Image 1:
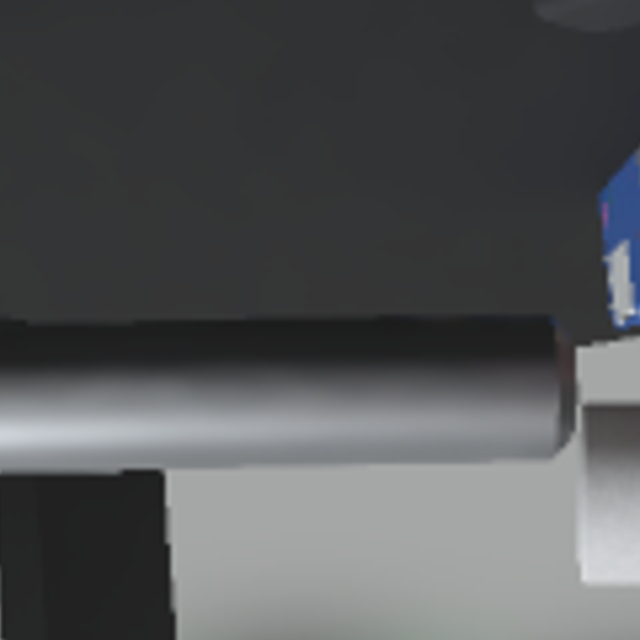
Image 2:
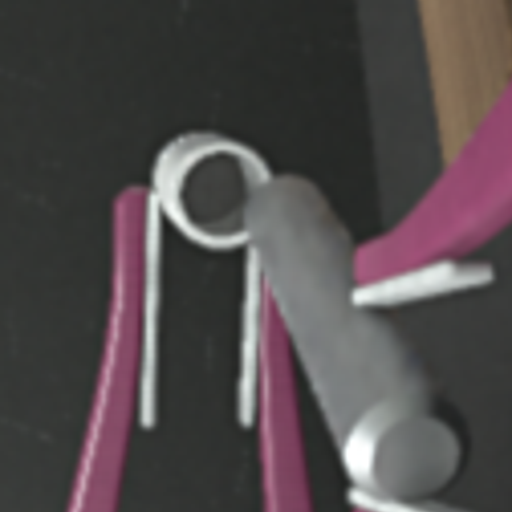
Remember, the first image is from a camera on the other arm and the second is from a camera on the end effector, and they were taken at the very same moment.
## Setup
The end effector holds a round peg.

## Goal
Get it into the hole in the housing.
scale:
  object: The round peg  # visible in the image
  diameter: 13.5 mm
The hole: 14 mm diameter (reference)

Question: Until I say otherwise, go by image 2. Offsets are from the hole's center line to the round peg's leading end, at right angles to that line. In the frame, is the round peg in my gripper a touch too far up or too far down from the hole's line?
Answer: down

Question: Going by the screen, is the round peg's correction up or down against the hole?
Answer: The correction is up on the screen.

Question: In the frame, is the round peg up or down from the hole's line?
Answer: It's down from the line in the frame.

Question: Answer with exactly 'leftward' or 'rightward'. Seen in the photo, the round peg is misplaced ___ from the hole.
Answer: rightward

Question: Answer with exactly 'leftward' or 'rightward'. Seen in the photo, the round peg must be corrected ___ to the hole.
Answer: leftward

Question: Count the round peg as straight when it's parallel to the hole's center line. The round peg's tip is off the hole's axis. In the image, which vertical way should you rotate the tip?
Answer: Down

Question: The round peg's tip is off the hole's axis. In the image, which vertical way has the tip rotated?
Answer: Up
